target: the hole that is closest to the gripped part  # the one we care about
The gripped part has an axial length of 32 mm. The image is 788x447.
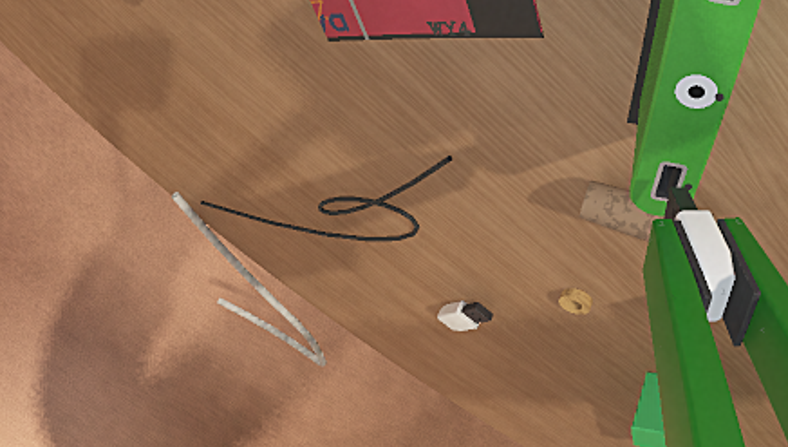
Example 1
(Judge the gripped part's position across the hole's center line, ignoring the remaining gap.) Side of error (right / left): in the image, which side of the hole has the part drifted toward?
Right
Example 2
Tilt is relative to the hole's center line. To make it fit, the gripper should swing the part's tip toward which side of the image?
Right
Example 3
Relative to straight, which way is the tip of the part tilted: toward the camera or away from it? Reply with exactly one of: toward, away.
away
